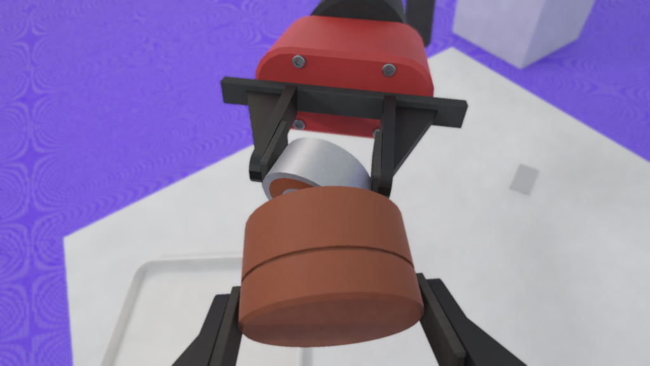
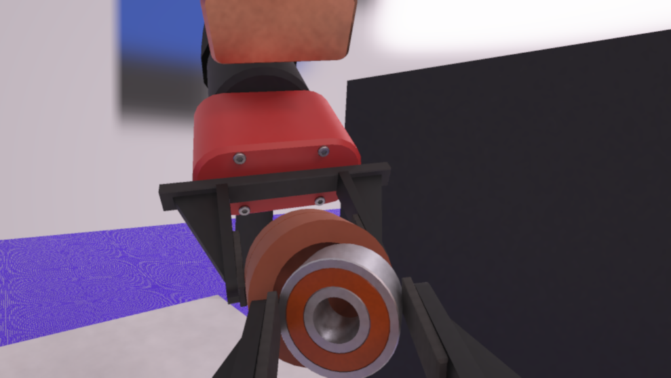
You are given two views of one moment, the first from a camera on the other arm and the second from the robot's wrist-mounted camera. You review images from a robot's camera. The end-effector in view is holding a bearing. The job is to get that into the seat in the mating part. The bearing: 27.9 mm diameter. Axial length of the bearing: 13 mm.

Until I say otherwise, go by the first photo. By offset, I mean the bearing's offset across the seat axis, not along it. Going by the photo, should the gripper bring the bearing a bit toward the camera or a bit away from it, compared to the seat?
A bit away from the camera, 1.0 mm.
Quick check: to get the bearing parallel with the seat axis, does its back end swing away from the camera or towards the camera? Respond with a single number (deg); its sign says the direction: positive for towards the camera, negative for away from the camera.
-1
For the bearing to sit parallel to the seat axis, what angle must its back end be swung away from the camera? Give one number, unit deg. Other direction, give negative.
1
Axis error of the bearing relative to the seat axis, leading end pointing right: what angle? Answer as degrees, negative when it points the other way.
-30
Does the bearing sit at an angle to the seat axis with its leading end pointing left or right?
left
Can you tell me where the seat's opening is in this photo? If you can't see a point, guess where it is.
[324, 231]
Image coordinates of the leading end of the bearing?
[307, 207]
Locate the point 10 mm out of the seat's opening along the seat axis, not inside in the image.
[321, 199]
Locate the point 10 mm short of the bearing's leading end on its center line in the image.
[323, 180]
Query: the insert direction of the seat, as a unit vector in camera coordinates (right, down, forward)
[0.07, 0.80, -0.59]
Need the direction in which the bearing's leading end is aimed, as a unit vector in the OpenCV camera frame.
[-0.43, 0.74, -0.52]
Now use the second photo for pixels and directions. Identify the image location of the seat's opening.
[325, 294]
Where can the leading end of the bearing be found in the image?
[347, 297]
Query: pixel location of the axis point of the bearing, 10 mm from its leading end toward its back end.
[339, 314]
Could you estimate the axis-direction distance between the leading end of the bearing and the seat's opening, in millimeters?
7.0 mm
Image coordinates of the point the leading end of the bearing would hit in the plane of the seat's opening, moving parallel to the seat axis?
[339, 288]
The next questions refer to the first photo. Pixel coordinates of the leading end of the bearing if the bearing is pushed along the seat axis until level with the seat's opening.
[308, 230]
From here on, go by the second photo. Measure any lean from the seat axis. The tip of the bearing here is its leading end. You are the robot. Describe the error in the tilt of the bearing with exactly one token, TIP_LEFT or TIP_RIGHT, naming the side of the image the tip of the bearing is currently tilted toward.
TIP_RIGHT
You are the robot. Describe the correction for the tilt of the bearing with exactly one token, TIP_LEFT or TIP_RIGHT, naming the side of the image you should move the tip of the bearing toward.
TIP_LEFT
